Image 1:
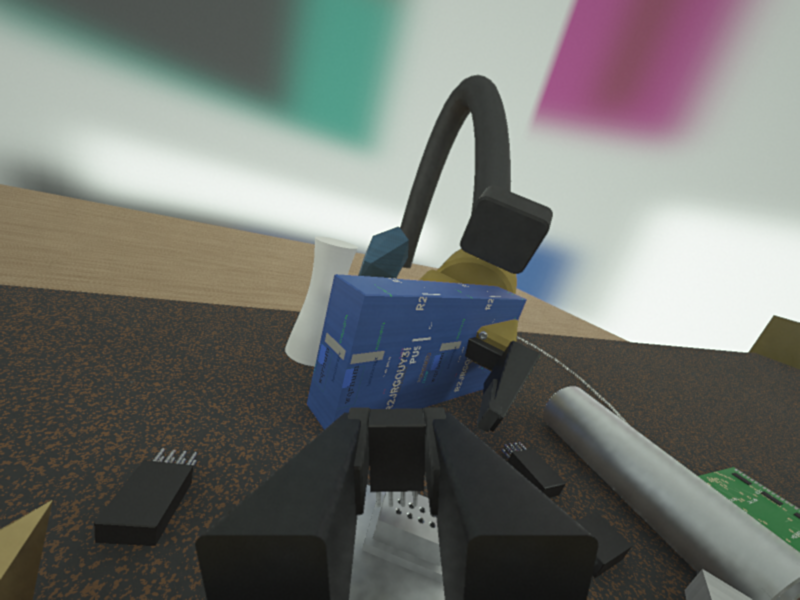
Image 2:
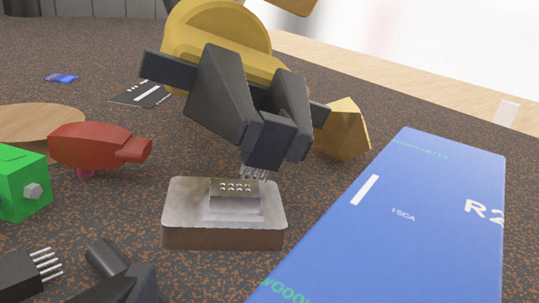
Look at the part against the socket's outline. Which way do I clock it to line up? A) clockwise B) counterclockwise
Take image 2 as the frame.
A
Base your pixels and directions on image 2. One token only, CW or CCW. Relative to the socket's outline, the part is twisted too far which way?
CCW
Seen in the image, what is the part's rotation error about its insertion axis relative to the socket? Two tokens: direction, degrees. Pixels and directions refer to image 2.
anticlockwise 12.1
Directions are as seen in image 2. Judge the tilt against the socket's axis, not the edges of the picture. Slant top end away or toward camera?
toward
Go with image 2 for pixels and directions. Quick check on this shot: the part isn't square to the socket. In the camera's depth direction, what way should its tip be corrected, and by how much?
Away from the camera, 1.7°
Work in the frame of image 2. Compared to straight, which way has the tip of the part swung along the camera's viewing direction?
Toward the camera
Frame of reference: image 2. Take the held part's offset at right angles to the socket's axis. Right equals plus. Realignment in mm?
-7 mm
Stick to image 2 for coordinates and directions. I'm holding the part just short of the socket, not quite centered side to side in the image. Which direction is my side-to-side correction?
Leftward.
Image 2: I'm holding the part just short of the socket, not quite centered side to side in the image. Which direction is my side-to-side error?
Rightward.
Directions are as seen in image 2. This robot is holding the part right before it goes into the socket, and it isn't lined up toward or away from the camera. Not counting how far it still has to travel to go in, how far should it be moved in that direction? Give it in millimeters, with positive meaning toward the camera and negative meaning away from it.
+3 mm
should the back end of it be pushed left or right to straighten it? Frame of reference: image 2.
left
